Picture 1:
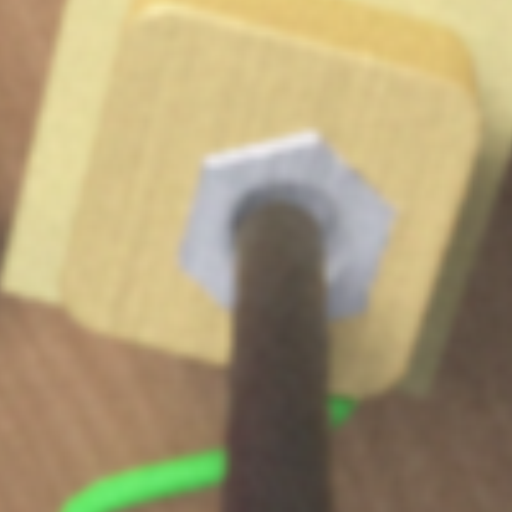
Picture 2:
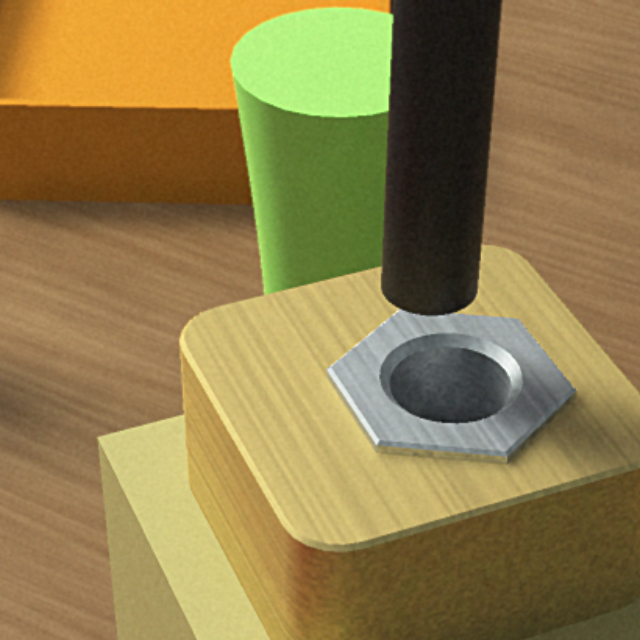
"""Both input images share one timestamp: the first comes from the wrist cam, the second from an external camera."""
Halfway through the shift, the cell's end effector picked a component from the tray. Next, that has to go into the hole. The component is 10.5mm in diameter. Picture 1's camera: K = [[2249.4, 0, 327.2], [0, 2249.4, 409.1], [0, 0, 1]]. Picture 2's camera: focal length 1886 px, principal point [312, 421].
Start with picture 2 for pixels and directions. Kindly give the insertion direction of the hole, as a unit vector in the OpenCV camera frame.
[0.00, 0.76, 0.65]

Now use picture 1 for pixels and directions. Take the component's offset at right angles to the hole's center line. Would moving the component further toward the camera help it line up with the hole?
No

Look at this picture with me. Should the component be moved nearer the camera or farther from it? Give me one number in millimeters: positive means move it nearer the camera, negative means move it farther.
-3.9 mm

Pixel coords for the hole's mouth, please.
[285, 239]

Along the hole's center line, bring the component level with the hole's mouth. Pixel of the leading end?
[282, 209]

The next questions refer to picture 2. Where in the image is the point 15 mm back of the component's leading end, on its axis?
[436, 168]

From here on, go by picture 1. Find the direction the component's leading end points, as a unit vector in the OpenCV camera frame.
[-0.01, -0.45, 0.89]

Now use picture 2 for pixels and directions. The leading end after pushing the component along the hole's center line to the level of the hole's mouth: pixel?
[425, 360]

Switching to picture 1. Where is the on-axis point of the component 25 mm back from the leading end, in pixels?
[279, 334]

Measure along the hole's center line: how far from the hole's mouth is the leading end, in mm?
10.2 mm

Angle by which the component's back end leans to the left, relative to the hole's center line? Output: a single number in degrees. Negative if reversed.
-1

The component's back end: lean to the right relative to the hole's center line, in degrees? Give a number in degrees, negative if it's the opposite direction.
1

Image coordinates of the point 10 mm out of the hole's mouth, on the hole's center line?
[283, 273]

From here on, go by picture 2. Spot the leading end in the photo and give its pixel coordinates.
[429, 286]

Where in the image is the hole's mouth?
[450, 376]

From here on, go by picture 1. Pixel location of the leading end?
[280, 242]

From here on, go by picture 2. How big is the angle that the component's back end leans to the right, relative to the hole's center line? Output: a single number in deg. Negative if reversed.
1

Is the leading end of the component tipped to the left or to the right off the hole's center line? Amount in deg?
Left, 1°
